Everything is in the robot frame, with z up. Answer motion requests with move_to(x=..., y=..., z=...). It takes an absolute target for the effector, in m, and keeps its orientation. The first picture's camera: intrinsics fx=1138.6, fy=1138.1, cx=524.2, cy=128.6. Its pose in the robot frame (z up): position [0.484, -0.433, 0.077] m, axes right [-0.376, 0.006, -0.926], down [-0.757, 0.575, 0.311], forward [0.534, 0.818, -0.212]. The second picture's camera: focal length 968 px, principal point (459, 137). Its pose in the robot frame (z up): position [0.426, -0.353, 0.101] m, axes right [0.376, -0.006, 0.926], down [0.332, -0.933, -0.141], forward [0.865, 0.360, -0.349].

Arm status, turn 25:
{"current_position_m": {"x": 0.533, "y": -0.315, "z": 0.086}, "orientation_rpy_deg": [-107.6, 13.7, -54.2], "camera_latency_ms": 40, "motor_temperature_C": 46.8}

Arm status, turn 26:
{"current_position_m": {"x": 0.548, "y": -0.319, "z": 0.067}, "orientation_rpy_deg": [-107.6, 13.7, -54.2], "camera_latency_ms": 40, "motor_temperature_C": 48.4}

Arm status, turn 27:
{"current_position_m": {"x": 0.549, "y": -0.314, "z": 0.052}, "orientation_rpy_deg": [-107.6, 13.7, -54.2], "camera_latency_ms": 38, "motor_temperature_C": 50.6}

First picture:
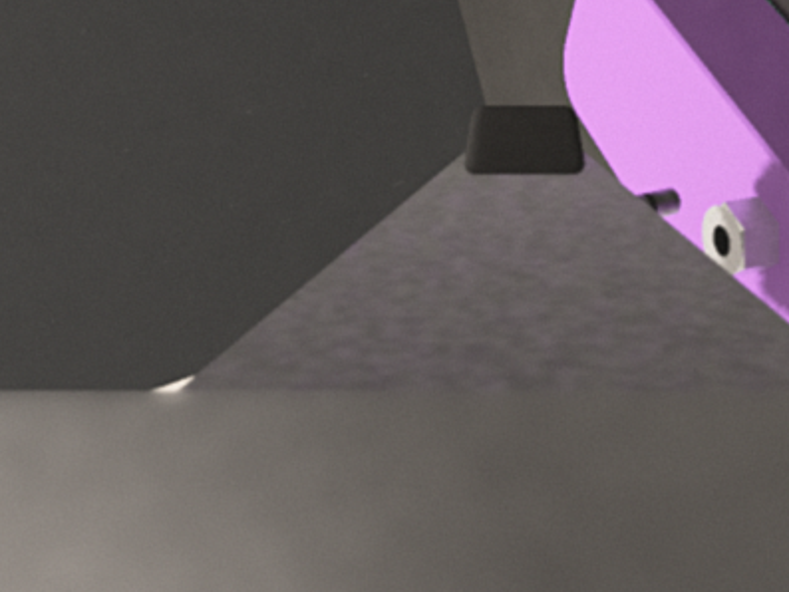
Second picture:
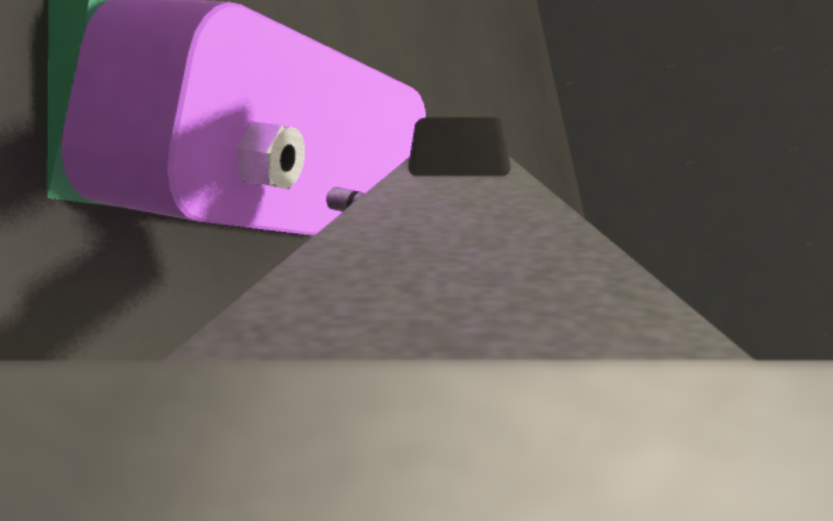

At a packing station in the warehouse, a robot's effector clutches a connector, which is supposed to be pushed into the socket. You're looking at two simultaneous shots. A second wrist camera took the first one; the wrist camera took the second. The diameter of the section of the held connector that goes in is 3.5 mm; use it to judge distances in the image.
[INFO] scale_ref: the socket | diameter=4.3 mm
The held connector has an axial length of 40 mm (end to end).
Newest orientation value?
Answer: [-107.6, 13.7, -54.2]
